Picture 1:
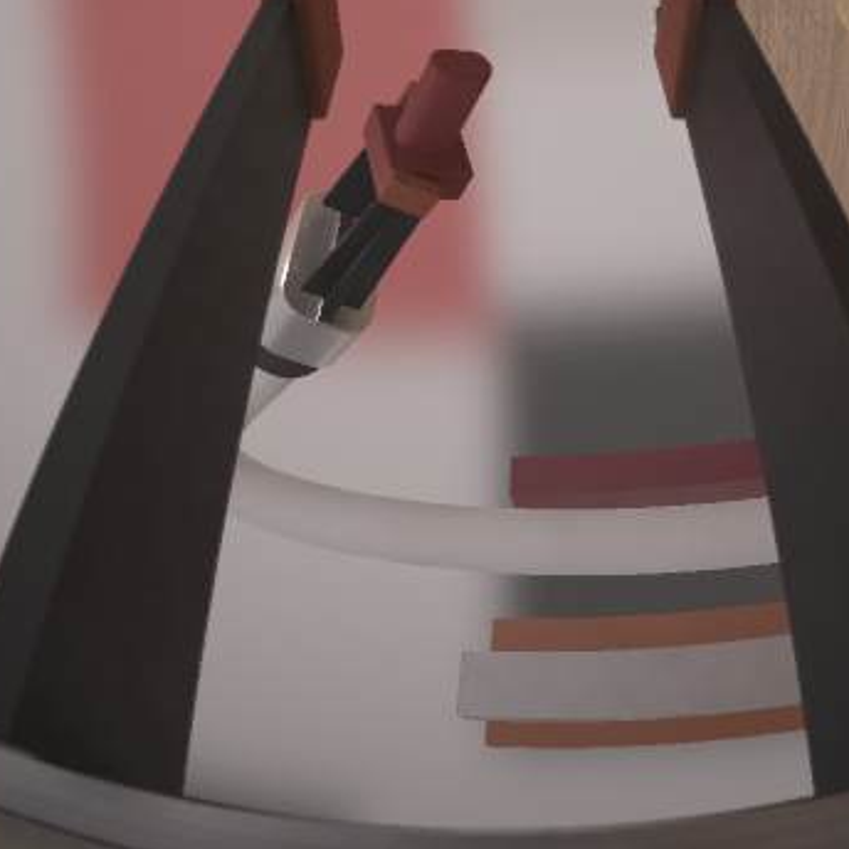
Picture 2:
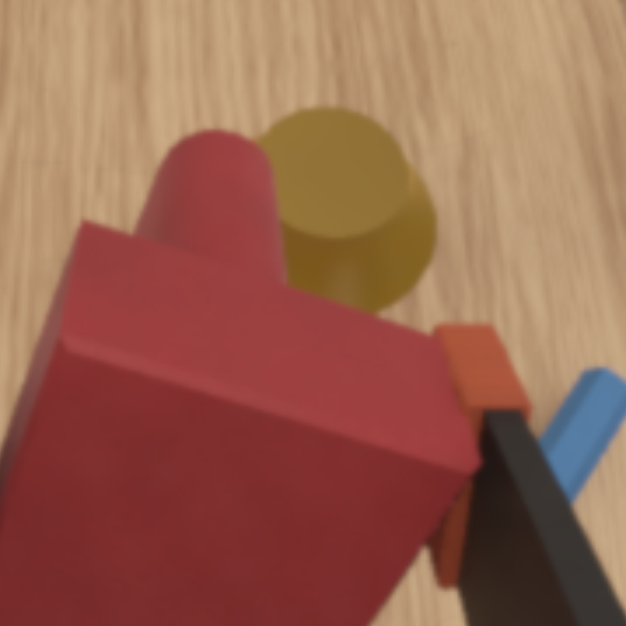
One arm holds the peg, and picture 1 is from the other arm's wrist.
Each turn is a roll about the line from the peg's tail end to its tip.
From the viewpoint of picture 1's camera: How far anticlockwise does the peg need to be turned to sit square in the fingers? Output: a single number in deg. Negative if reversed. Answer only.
-21
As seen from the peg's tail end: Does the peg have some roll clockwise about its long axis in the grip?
yes
